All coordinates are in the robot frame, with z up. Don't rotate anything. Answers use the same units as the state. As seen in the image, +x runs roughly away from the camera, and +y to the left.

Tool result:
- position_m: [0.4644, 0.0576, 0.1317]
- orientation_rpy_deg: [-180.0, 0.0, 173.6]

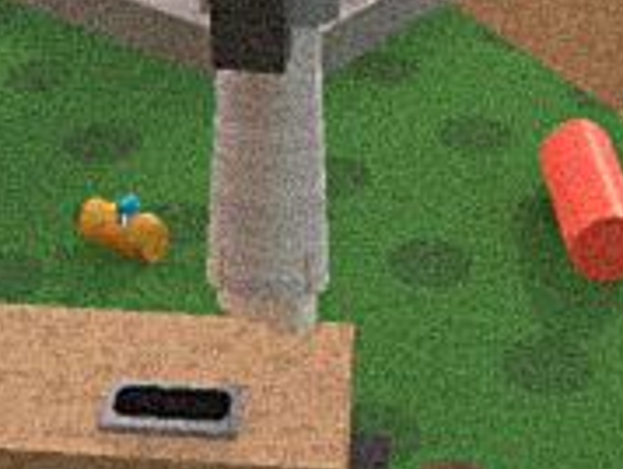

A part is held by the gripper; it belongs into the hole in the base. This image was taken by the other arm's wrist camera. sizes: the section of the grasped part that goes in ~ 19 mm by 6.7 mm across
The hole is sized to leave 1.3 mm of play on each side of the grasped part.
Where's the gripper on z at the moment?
0.1317
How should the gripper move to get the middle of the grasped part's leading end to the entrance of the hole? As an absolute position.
[0.4511, 0.0742, 0.1213]
